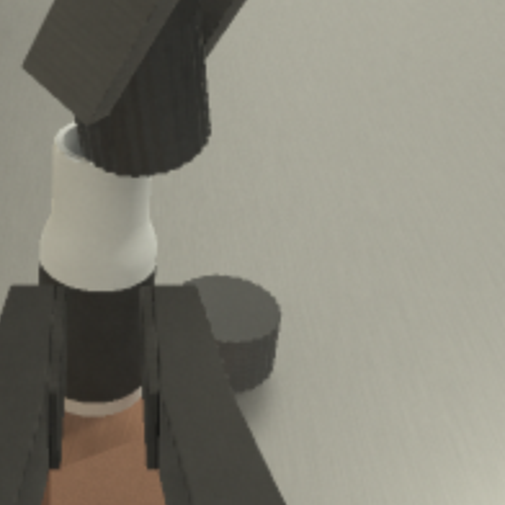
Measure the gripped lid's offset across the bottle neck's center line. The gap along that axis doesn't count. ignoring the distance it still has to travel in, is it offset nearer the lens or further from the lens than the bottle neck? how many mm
nearer the lens, 5.9 mm
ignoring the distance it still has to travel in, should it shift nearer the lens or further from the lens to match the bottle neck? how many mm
further from the lens, 5.9 mm
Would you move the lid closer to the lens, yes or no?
No
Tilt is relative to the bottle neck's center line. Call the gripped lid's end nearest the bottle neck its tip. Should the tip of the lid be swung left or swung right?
It should be swung left.
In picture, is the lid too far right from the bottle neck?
Yes
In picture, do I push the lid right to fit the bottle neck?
No
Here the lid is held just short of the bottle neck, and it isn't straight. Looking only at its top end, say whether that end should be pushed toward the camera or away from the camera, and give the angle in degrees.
Away from the camera, 12°
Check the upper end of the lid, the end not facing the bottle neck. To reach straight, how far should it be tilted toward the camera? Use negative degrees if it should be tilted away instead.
-12°
